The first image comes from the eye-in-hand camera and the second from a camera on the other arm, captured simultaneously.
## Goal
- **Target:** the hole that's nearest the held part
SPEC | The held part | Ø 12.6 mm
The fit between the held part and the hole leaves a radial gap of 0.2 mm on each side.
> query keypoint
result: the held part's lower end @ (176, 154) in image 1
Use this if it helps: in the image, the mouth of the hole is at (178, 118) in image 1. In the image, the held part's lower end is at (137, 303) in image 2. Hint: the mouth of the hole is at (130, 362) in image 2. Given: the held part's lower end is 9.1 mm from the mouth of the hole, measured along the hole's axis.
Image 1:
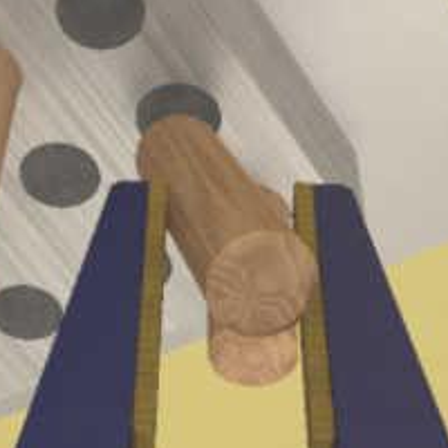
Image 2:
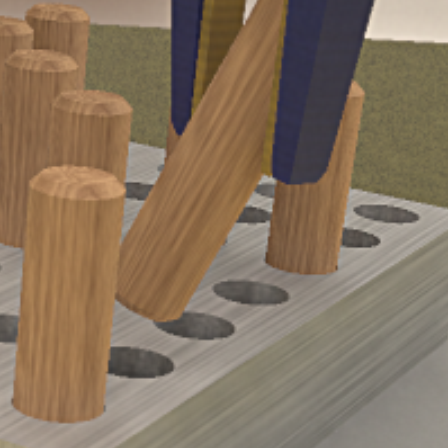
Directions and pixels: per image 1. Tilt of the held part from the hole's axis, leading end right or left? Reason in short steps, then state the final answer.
Leading end at (176, 154)
50 mm back along its center line: (263, 286)
If it were straight, that would be at (164, 413)
The difference has a component of 90.9 px right
At about 9.08 px/mm, that's 90.9 / 9.08 = 10.0 mm
Its back end leans asin(10.0 / 50) = 12° that way, so its leading end points left
Answer: left
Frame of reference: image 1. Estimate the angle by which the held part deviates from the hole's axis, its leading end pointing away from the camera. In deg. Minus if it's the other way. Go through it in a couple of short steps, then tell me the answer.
Leading end at (176, 154)
50 mm back along its center line: (263, 286)
If it were straight, that would be at (164, 413)
The difference has a component of 107.6 px toward the camera
At about 6.46 px/mm, that's 107.6 / 6.46 = 16.7 mm
Its back end leans asin(16.7 / 50) = 20° that way, so its leading end points away from the camera
Answer: 20
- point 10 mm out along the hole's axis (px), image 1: (176, 158)
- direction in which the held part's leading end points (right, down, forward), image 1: [-0.09, -0.29, 0.95]
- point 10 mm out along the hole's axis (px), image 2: (137, 297)
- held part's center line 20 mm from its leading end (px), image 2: (206, 183)
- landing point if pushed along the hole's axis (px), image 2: (131, 362)
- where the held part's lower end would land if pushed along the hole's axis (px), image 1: (178, 118)
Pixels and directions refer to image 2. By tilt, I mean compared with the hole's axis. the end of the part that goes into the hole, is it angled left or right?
left
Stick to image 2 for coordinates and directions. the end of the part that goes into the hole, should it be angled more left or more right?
right
